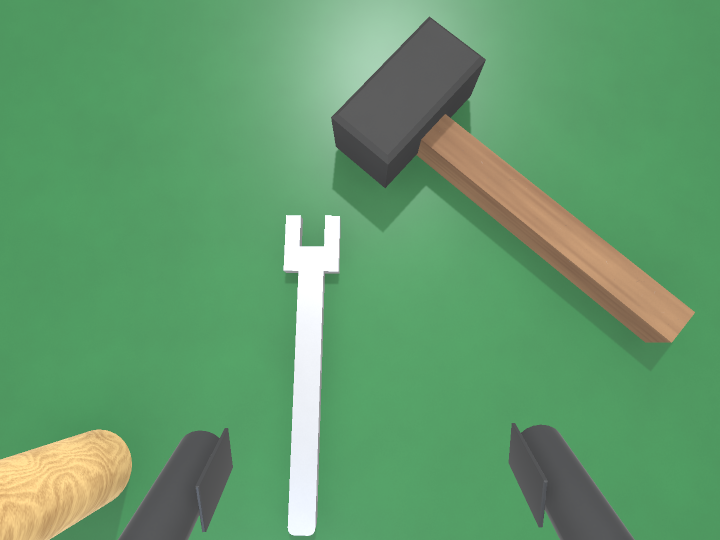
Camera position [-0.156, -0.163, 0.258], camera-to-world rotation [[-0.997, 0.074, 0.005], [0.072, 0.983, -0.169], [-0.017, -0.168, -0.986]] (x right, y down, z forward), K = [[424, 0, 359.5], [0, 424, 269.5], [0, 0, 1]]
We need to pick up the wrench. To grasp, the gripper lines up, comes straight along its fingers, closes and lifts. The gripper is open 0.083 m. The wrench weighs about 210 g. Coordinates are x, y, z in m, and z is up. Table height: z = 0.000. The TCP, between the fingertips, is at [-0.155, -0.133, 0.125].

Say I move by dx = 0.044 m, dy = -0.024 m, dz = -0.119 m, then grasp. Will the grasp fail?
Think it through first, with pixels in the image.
Open fingertips: [220, 360] and [361, 357]
Their height above the table: 0.006 m
Way in: clear.
The fingers overlap it by 0.006 m from their tips.
Width at the pads: 0.015 m
Once gripped, the pads press on it head-on.
Weight: about 210 g
Center of mass: [309, 350]
The pads can hold that.
Answer: No.
